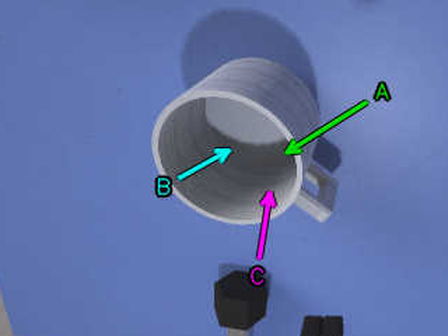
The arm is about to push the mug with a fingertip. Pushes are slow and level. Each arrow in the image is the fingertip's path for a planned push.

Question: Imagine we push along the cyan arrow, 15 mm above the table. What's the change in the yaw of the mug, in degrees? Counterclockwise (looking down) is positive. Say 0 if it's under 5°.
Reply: 0

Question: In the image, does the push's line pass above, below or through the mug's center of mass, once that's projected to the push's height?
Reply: Through it

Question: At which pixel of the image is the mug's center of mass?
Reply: (257, 139)

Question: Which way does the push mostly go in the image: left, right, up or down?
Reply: right

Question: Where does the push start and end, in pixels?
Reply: From (179, 177) to (228, 150)
